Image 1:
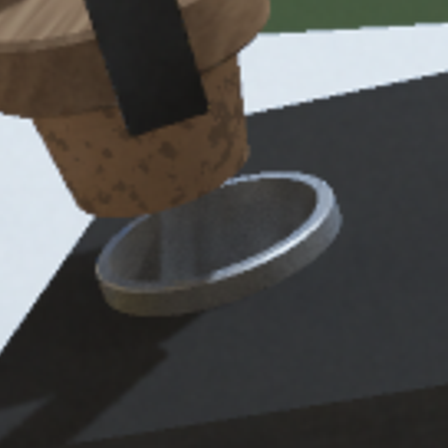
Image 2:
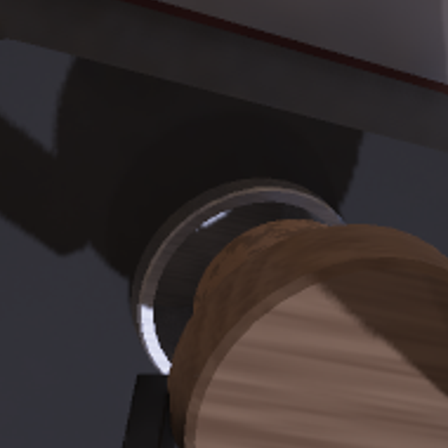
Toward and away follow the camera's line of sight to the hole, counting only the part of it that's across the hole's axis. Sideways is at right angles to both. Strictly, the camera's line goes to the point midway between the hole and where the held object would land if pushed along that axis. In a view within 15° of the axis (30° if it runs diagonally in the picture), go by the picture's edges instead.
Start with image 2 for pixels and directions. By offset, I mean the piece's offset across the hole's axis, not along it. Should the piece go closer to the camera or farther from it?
Farther
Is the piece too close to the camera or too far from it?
Too close
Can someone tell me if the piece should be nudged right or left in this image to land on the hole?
It should be nudged left.
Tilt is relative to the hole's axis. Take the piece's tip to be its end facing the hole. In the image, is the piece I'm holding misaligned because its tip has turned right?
Yes
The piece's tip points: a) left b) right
b
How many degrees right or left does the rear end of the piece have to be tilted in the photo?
4° right.
